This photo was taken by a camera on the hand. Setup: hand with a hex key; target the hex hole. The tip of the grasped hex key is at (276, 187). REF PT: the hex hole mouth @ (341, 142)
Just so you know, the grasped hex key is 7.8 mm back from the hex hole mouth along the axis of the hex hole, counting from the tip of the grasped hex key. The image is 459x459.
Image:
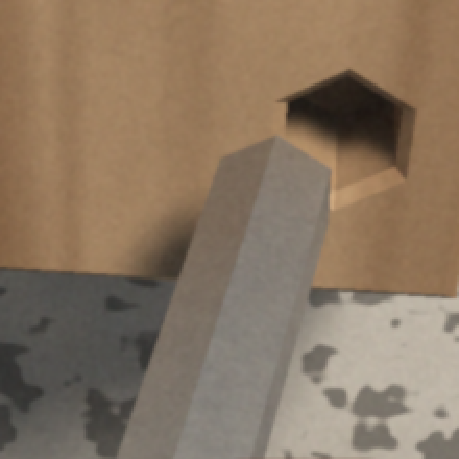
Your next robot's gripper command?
Swing the hex key's rear end 8° right, pivoting on its tip. Turn it 3° clockwise, as seen from its rear end. Shift the hex key 4.2 mm right and 1.6 mm to the far side. Then push it straight in.
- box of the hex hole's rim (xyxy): [282, 85, 401, 195]
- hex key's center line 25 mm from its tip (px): (199, 435)
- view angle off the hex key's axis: 35°
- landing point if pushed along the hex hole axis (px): (280, 120)
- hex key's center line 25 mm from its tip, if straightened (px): (258, 443)
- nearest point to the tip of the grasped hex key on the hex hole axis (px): (339, 209)
